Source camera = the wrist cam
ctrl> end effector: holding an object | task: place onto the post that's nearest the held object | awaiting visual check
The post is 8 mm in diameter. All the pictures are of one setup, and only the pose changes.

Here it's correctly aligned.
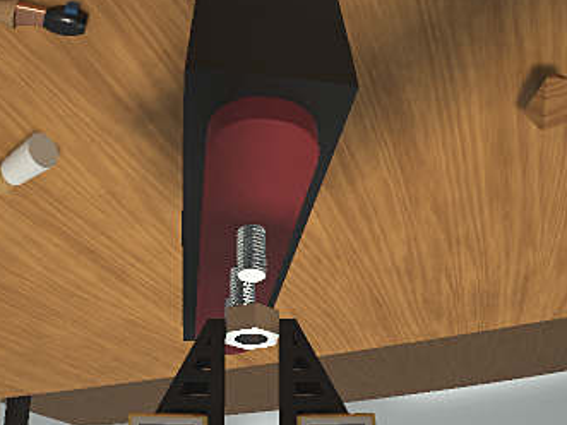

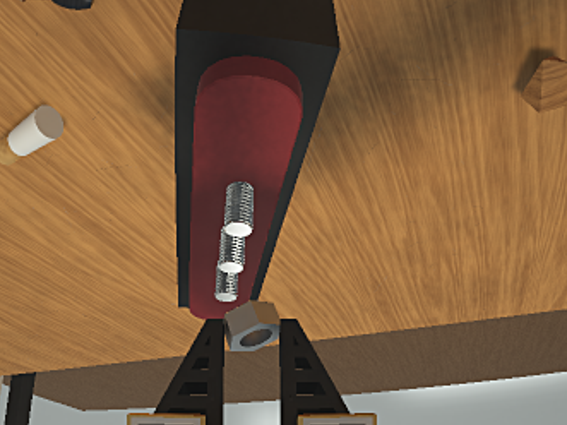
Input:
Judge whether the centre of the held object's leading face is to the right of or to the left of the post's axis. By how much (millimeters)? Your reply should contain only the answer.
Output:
right, 3 mm
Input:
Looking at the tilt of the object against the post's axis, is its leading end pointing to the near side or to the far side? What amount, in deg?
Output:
far side, 7°
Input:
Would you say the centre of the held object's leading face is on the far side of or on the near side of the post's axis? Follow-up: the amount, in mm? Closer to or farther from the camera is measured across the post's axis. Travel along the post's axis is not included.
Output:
far side, 1 mm

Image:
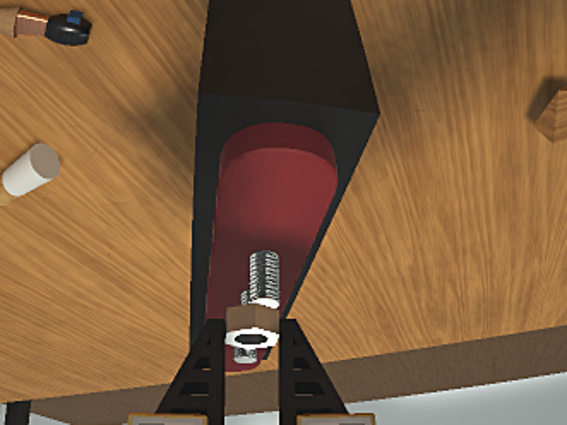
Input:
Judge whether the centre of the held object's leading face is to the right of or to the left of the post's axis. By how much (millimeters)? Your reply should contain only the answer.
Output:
left, 3 mm
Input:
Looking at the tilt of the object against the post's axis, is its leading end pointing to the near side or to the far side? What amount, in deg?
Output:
0°
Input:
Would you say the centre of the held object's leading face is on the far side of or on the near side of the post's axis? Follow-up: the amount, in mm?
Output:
0 mm

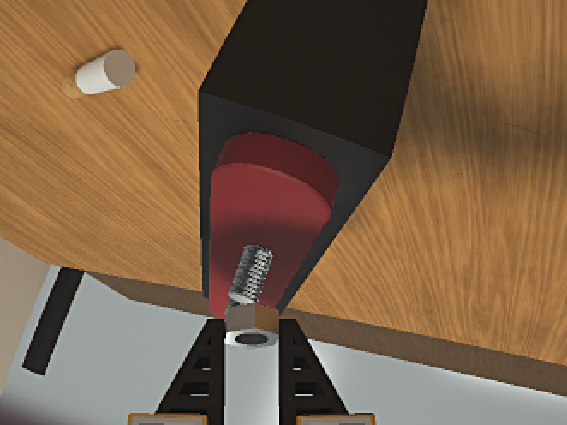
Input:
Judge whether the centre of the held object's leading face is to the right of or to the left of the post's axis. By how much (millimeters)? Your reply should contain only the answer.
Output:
right, 4 mm
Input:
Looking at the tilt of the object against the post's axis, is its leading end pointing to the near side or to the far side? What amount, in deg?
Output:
far side, 12°
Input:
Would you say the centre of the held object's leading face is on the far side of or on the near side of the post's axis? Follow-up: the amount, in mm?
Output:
0 mm

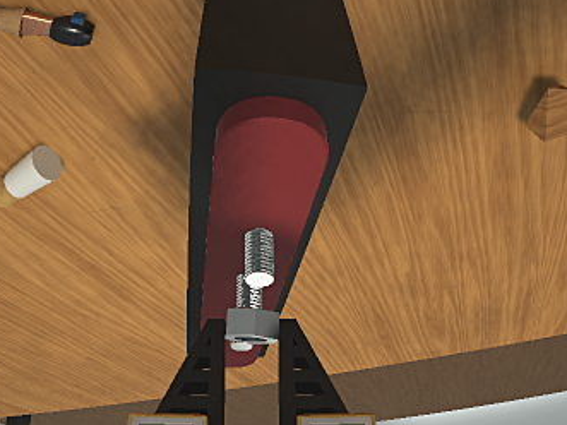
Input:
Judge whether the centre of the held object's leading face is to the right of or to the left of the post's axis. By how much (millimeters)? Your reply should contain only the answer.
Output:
left, 2 mm
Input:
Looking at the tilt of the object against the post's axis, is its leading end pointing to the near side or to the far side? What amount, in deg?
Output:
near side, 16°
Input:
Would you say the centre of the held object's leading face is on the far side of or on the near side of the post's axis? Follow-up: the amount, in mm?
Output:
far side, 1 mm

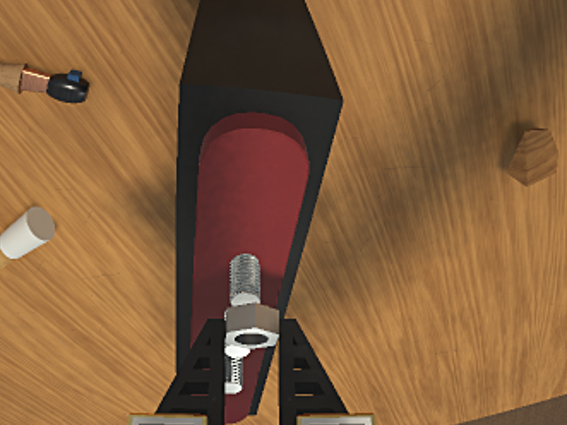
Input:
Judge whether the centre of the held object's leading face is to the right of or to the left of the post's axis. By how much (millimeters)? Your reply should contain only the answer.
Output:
right, 1 mm
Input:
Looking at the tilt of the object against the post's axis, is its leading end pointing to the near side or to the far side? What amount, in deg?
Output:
near side, 14°
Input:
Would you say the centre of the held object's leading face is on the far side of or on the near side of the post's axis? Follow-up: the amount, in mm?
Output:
far side, 1 mm

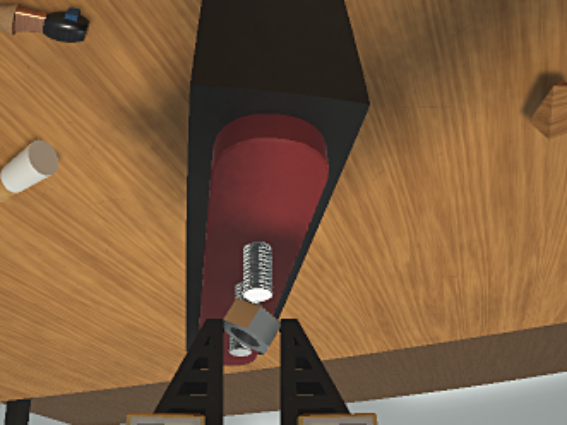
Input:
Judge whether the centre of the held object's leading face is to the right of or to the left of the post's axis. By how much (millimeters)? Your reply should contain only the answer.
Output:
0 mm
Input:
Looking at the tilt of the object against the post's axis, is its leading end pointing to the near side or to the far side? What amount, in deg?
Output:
near side, 1°
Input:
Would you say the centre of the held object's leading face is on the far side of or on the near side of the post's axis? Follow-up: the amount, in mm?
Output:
0 mm

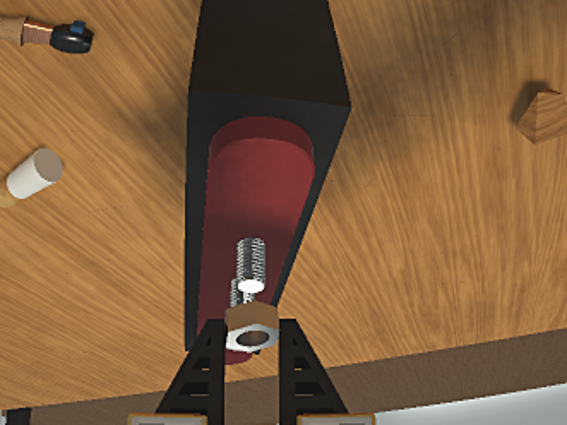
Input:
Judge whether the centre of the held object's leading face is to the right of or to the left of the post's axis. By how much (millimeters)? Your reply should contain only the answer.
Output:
0 mm
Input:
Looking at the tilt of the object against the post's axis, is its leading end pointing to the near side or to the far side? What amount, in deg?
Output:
far side, 5°
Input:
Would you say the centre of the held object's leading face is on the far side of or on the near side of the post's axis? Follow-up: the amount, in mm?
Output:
near side, 6 mm
